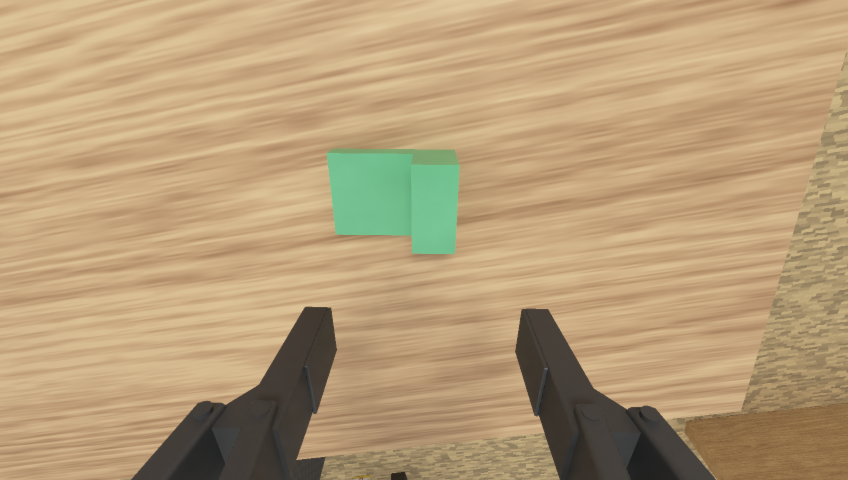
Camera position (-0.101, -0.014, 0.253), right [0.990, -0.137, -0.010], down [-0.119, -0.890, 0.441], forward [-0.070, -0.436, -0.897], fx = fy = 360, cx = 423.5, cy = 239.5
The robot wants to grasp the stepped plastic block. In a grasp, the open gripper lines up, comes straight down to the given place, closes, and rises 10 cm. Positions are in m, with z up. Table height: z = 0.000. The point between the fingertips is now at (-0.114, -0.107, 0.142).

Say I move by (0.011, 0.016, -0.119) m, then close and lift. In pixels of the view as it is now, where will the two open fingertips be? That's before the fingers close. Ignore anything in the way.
(386, 189) and (494, 190)

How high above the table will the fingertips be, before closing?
0.023 m

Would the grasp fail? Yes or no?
No

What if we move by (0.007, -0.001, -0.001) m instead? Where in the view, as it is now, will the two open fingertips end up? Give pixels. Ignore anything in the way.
(352, 328) and (534, 330)

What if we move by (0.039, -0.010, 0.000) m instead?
(436, 338) and (618, 339)

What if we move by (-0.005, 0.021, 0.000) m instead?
(308, 286) and (503, 288)

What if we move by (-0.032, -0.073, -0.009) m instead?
(313, 435) and (454, 436)

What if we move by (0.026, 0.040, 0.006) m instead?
(376, 237) and (598, 238)

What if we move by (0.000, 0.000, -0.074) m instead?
(364, 244) and (489, 244)

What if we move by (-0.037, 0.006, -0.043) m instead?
(279, 269) and (423, 270)

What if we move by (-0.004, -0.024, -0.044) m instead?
(356, 310) and (492, 311)
